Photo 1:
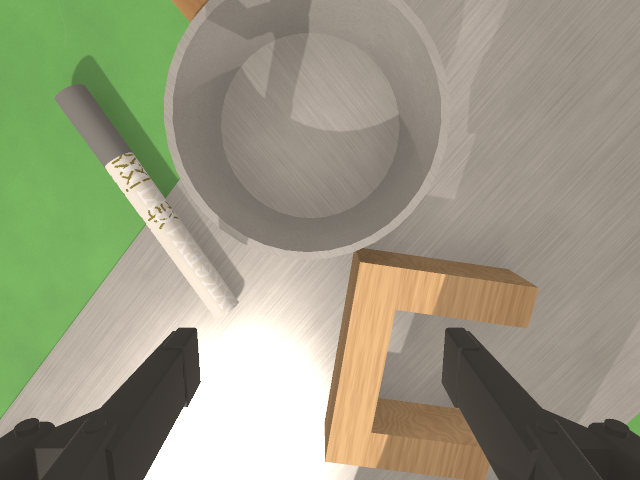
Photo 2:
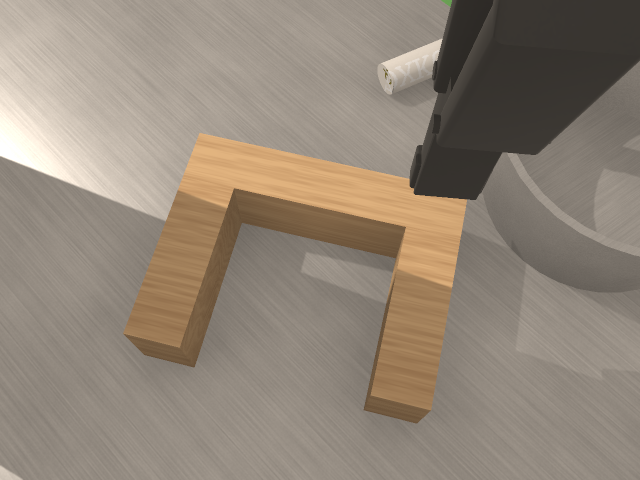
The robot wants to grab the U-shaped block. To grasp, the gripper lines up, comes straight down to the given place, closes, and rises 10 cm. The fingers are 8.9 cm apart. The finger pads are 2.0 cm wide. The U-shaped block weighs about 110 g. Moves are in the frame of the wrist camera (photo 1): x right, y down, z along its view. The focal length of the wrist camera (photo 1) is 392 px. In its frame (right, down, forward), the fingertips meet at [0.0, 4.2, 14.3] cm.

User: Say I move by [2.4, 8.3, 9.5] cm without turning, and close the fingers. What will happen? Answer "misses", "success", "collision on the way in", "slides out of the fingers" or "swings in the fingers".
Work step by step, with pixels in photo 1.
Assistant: Open fingertips: [286, 447] and [433, 447]
Their height above the table: 1.4 cm
Way in: a finger hits the U-shaped block at [455, 454].
Answer: collision on the way in

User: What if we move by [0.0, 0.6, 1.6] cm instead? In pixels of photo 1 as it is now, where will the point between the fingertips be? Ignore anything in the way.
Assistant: [320, 358]

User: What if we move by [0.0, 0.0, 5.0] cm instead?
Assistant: [320, 325]

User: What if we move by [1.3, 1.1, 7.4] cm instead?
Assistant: [344, 337]

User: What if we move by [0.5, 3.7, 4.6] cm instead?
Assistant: [330, 403]
